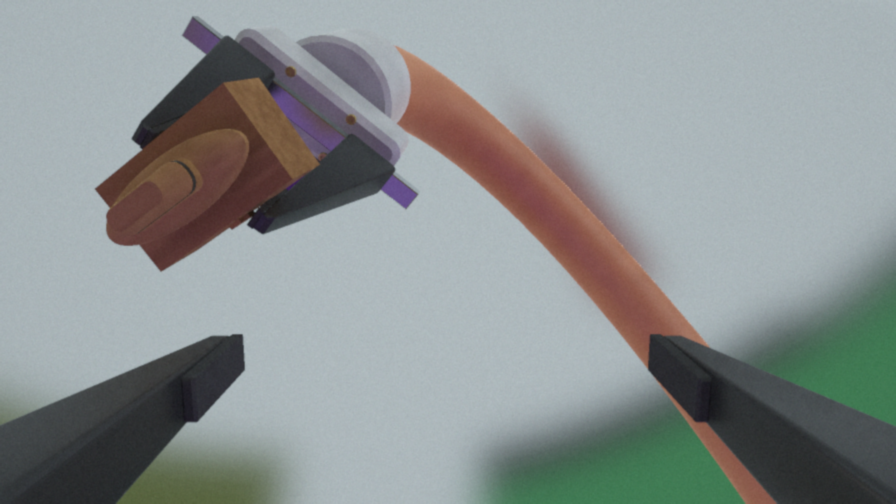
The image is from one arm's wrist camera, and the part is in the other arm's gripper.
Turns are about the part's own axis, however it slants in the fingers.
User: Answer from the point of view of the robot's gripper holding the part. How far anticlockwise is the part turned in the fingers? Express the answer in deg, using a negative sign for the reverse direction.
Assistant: 17
